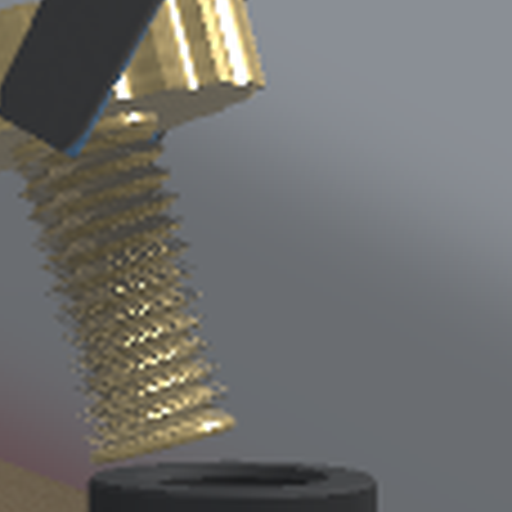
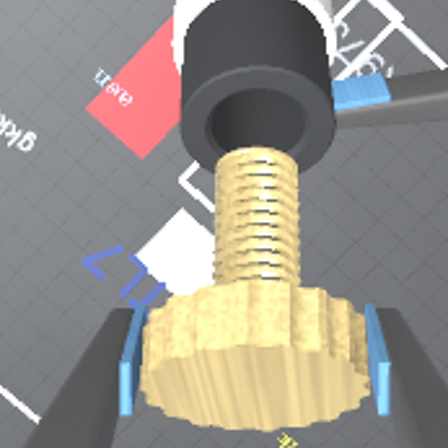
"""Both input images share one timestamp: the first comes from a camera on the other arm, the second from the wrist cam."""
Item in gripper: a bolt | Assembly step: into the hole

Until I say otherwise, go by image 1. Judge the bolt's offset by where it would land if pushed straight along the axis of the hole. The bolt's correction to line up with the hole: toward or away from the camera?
Toward

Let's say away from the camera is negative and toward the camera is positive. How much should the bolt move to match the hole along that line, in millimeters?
+1 mm

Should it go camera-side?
Yes.

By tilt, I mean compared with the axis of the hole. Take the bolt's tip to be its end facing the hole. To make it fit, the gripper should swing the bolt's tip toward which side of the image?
Left

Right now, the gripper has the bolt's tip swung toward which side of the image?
Right

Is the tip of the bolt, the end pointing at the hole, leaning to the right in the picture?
Yes

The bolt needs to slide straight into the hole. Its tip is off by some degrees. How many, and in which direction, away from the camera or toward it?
3 degrees, toward the camera.

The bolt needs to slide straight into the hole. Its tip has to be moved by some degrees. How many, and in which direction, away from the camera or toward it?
3 degrees, away from the camera.

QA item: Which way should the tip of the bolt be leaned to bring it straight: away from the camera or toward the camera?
The tip should be leaned 3° away from the camera.

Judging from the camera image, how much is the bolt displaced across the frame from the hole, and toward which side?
5 mm toward the left

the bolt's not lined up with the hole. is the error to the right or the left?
to the left

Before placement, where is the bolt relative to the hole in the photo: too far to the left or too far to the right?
It's too far to the left.
